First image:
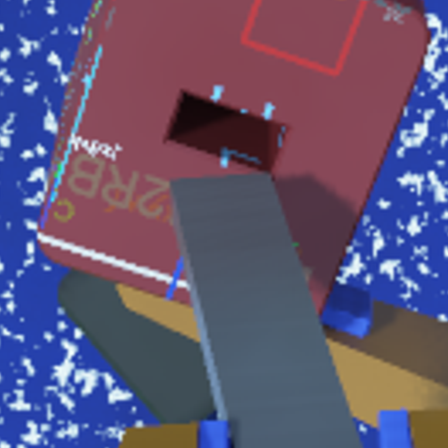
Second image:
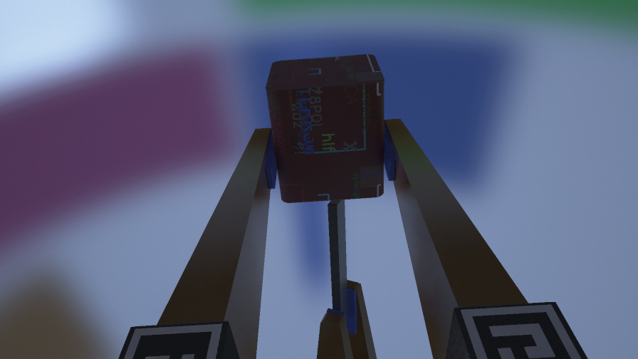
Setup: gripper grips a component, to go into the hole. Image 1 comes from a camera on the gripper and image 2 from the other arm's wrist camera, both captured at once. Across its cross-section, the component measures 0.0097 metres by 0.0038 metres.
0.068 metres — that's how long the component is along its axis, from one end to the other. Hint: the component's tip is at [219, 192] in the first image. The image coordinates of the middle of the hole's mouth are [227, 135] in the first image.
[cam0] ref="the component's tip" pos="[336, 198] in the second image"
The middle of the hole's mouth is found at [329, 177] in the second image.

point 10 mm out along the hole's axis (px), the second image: [330, 199]
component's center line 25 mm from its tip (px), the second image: [338, 251]
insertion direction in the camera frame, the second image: [-0.07, -0.85, -0.52]
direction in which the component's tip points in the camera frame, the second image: [-0.05, -0.91, -0.41]
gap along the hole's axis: 0.0100 m
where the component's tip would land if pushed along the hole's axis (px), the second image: [334, 177]
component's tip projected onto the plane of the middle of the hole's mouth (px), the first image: [220, 154]
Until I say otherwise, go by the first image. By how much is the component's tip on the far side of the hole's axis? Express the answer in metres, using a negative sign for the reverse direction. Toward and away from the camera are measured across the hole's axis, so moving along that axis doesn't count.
+0.0020
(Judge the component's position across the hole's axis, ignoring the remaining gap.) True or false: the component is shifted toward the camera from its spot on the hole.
False
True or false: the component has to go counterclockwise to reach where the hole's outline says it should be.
False.
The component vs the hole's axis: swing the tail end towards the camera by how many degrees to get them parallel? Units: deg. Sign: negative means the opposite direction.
+1
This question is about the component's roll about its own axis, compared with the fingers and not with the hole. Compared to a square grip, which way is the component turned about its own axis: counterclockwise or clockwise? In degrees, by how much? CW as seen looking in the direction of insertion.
2° clockwise
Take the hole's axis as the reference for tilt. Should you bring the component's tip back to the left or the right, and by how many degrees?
The right, 7°
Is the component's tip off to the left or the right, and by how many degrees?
The left, 7°
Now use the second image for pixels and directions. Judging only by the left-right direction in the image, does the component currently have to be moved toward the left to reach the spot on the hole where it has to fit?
Yes
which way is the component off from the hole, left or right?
right
